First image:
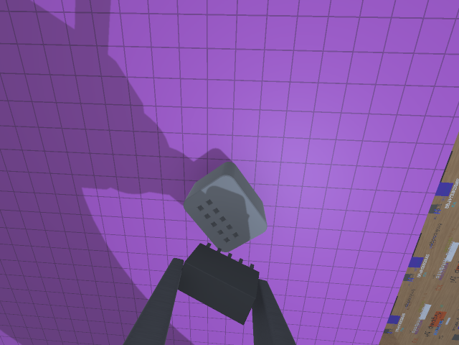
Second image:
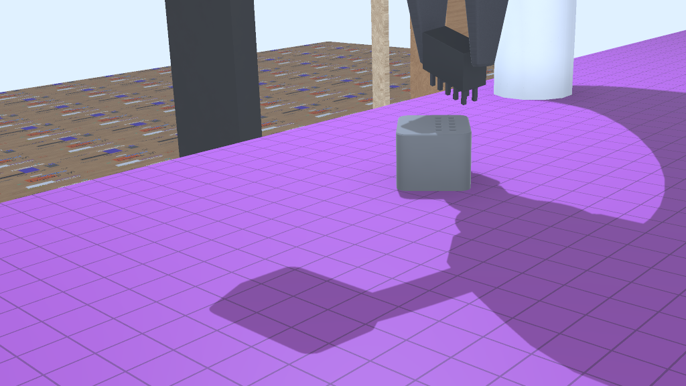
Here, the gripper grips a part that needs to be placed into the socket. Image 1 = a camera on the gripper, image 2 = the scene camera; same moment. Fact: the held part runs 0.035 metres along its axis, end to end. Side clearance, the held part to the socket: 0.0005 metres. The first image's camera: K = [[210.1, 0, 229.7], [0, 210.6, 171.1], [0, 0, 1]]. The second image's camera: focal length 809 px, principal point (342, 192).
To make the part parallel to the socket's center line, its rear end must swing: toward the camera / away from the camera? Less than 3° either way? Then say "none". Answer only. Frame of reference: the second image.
away
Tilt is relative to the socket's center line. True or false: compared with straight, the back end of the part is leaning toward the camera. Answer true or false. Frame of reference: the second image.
true
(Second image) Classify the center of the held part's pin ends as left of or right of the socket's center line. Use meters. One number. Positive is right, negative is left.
0.005
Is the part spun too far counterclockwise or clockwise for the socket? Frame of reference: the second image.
Counterclockwise
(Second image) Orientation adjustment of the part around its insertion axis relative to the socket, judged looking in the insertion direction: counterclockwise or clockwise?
clockwise
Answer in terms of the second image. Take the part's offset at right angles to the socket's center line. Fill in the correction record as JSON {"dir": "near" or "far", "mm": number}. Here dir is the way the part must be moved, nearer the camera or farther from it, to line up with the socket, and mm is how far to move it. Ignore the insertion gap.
{"dir": "near", "mm": 21}
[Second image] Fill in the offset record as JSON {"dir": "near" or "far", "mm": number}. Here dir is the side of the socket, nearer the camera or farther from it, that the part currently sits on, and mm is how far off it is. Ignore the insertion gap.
{"dir": "far", "mm": 21}
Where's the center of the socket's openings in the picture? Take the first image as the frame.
(218, 222)
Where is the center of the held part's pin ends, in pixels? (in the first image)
(228, 259)
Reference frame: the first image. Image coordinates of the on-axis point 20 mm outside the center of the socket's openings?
(214, 239)
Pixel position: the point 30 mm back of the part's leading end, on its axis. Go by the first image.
(216, 287)
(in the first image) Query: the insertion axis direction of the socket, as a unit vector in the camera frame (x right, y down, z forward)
[0.06, -0.32, 0.95]
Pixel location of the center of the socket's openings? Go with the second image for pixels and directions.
(445, 123)
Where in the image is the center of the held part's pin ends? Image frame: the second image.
(453, 92)
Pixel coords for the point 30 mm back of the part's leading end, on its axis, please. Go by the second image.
(454, 46)
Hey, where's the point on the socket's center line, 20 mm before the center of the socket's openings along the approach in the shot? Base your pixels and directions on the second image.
(445, 90)
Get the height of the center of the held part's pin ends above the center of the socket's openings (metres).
0.015 m
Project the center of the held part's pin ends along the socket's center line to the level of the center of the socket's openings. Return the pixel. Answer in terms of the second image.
(452, 116)
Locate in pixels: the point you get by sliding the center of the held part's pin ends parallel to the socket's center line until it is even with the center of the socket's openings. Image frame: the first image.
(229, 245)
